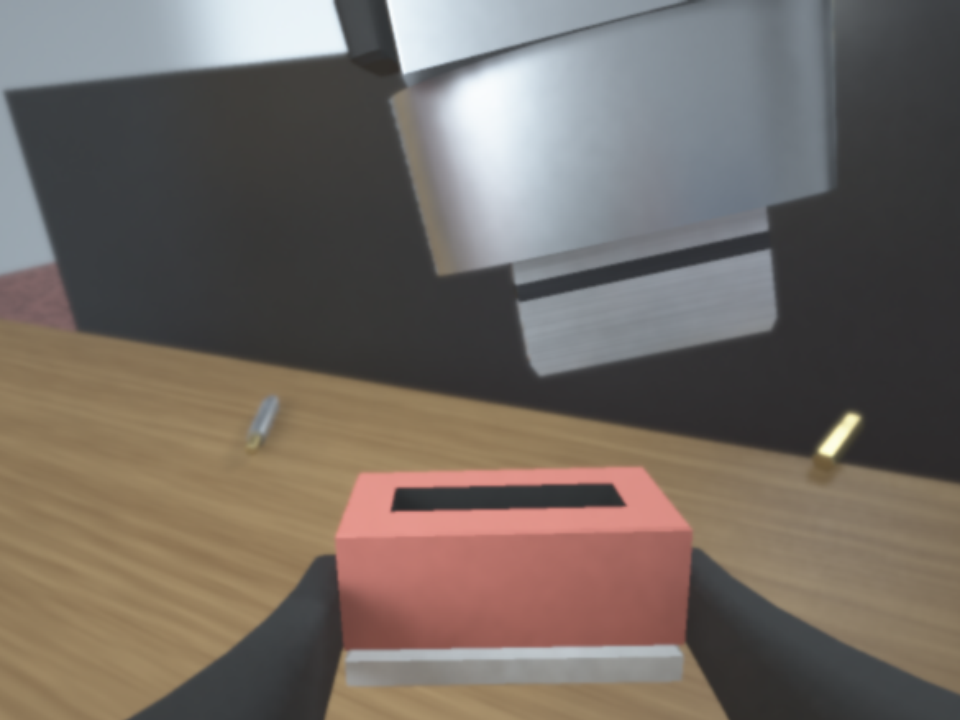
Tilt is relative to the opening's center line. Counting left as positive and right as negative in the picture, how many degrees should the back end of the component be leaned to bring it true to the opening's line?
-11°

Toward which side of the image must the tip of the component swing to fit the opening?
Left

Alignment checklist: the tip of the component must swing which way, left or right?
left

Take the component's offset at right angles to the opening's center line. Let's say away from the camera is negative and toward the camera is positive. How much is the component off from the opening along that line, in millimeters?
-8 mm

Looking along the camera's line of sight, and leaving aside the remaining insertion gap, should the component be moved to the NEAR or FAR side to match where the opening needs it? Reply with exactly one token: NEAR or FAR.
NEAR

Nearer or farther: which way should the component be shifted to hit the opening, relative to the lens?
Nearer

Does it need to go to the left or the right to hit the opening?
left
